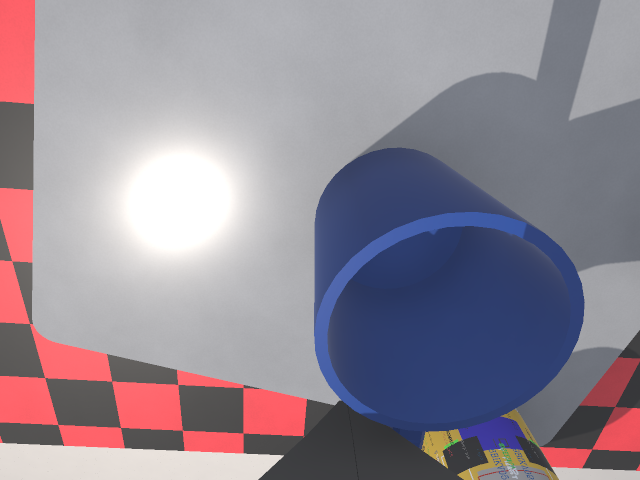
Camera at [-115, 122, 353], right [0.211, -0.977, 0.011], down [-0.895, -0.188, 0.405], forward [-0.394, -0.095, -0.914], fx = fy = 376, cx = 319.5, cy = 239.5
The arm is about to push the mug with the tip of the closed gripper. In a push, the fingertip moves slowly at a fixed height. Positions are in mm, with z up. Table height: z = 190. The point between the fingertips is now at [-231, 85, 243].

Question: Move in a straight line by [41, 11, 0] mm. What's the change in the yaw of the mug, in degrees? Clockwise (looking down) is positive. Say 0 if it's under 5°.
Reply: 13

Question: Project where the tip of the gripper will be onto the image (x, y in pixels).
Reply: [344, 316]

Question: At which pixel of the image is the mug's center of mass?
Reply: [405, 273]

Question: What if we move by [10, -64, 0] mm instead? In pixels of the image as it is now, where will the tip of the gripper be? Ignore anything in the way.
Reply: [505, 410]

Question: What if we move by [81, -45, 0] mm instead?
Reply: [541, 245]
